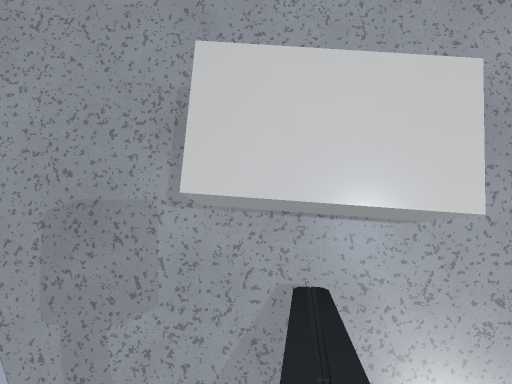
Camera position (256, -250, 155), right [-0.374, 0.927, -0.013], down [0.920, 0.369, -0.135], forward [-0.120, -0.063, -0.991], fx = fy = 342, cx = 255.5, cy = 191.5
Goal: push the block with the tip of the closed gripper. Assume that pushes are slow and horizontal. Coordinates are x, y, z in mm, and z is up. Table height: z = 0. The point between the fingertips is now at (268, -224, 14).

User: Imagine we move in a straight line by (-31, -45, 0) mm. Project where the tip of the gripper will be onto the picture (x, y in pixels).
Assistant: (235, 178)

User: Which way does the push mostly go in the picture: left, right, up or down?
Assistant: up

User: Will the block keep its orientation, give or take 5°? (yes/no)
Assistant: no

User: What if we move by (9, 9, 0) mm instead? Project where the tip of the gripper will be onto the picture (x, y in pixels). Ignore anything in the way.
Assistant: (322, 322)

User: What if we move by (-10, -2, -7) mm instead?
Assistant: (310, 265)
